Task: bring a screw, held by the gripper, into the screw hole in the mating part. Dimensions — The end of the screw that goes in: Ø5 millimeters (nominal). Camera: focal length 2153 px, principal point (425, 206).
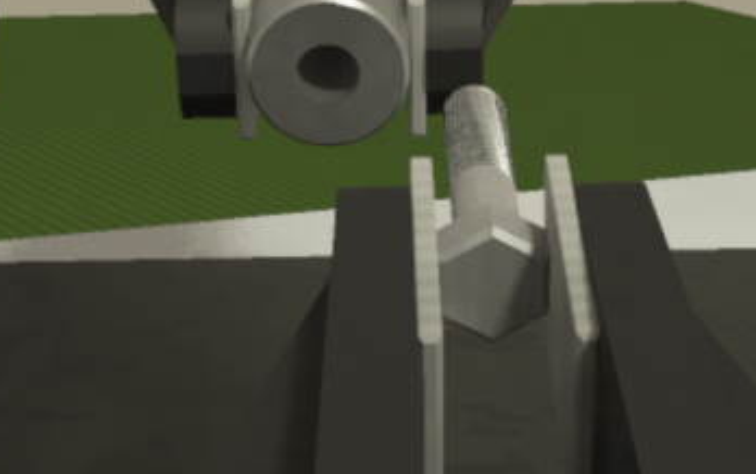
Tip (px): (473, 112)
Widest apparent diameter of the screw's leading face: 61 px
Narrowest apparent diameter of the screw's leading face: 55 px
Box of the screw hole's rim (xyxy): [295, 44, 360, 103]
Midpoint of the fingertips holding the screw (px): (487, 236)
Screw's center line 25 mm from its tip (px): (490, 263)
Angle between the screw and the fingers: 0°
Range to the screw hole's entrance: 17.8 cm
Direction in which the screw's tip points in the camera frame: [-0.02, -0.45, 0.89]
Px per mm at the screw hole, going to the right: 12.1
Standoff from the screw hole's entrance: 8 mm
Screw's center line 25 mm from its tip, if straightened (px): (490, 263)
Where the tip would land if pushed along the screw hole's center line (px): (469, 70)
